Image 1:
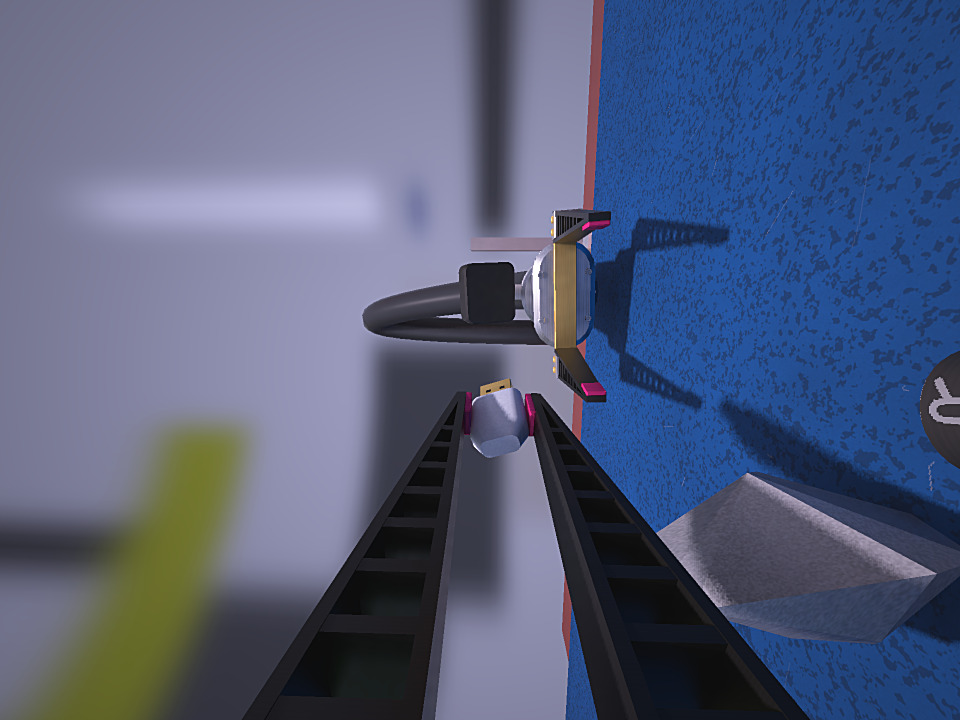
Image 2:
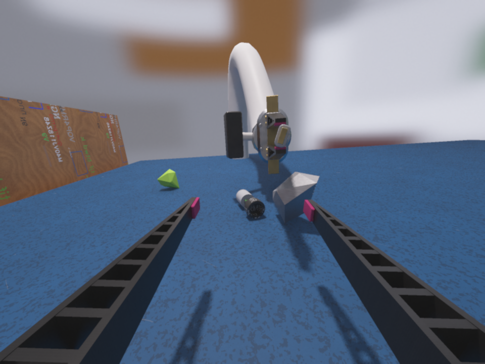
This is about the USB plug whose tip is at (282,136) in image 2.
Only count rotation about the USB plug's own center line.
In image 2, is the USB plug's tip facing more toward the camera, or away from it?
toward
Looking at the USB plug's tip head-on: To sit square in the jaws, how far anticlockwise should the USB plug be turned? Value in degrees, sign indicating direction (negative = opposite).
19
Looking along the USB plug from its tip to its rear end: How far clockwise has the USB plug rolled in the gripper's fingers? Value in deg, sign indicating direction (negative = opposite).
19
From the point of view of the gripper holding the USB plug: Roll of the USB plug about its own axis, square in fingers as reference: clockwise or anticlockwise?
anticlockwise
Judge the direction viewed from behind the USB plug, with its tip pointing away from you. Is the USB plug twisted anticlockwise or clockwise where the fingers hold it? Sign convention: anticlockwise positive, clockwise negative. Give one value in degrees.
19
